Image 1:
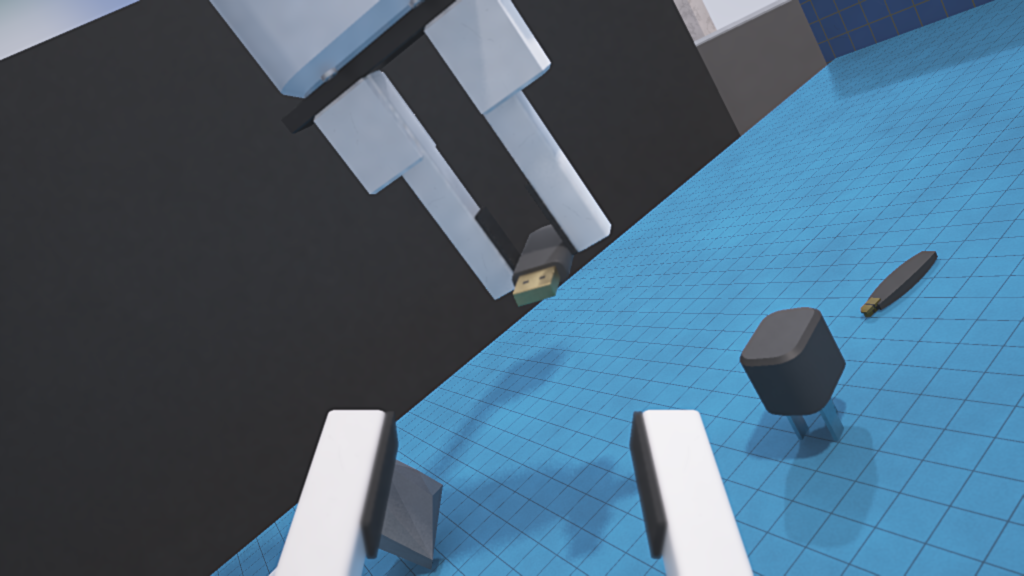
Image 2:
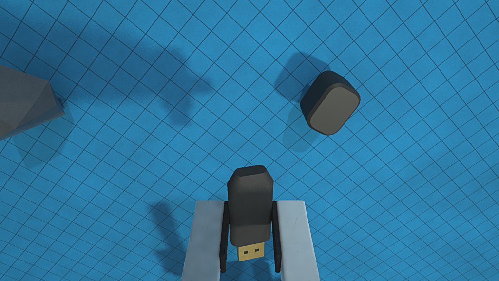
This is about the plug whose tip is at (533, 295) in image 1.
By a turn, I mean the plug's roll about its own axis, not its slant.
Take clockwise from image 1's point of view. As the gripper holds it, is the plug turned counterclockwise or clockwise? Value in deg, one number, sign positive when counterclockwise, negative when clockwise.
-13
